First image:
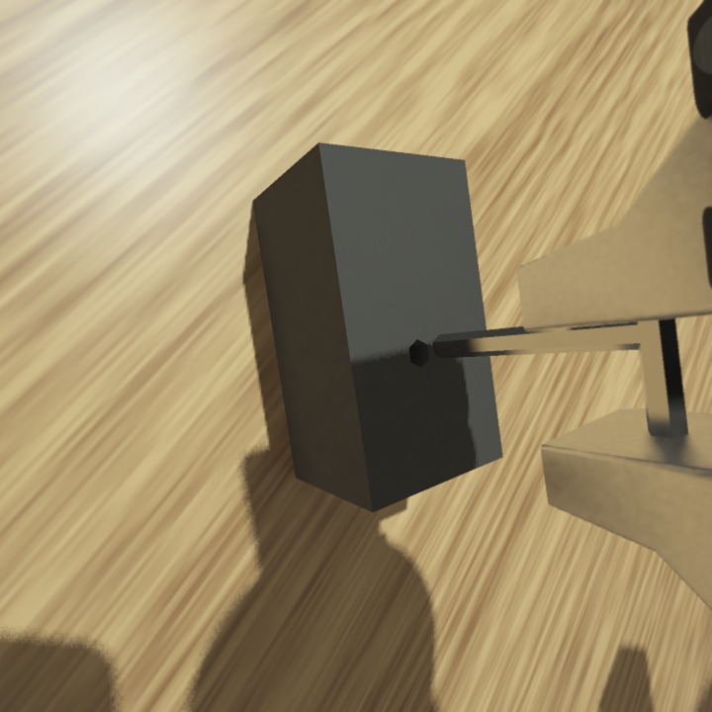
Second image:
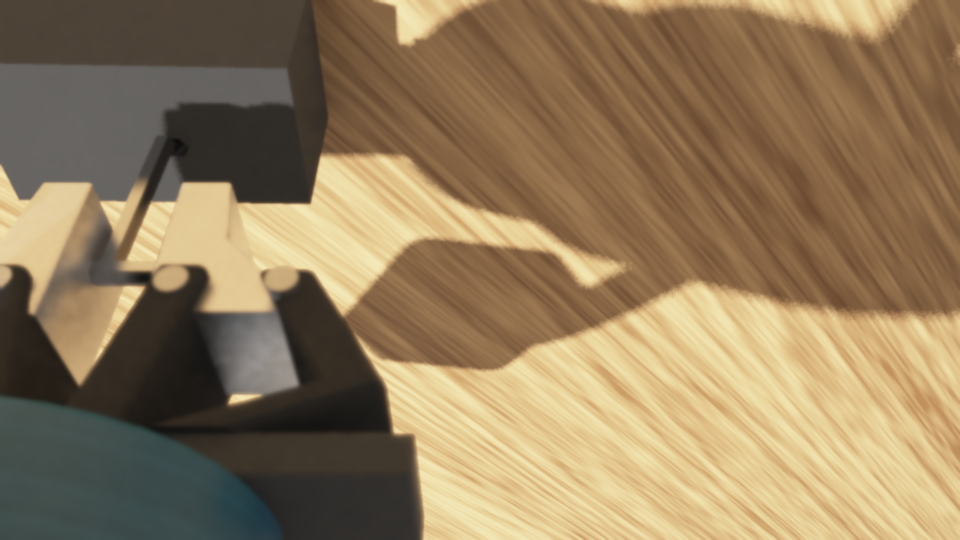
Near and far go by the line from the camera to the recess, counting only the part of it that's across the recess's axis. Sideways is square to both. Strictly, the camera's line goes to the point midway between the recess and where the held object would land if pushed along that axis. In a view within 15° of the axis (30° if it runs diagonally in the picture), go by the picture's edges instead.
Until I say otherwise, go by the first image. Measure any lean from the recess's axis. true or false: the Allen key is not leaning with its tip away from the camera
true

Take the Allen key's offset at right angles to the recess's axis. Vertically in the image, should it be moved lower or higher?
Lower

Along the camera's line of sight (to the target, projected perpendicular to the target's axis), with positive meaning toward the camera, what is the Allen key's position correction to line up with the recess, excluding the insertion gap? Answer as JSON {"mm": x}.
{"mm": 2.8}

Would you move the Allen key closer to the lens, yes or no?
Yes

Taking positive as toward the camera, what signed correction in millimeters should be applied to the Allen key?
+2.8 mm
